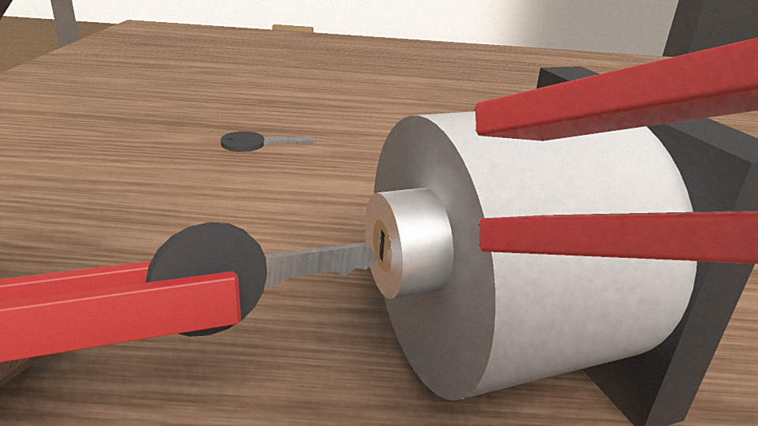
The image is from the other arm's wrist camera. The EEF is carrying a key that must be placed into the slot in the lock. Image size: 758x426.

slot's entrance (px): x=382, y=245
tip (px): x=374, y=256
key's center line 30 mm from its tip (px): x=271, y=271
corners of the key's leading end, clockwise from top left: x=372, y=251, x=376, y=254, x=375, y=262, x=371, y=259
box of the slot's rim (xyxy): [379, 228, 385, 262]
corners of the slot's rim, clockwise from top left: x=381, y=228, x=385, y=234, x=382, y=262, x=379, y=257
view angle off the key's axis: 56.0°
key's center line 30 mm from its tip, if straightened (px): x=262, y=273
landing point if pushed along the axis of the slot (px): x=381, y=255
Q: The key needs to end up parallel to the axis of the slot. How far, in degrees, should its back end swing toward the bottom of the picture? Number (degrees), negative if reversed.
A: 0.6
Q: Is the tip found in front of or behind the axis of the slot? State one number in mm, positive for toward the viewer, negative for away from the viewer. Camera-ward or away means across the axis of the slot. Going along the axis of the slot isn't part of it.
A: -2
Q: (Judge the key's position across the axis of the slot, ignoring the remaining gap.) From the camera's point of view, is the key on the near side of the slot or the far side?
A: The far side.
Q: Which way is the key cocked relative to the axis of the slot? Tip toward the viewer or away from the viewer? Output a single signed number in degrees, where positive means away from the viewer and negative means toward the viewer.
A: 15.8
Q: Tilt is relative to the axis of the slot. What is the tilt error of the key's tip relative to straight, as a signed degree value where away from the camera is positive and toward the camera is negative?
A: +15.8°
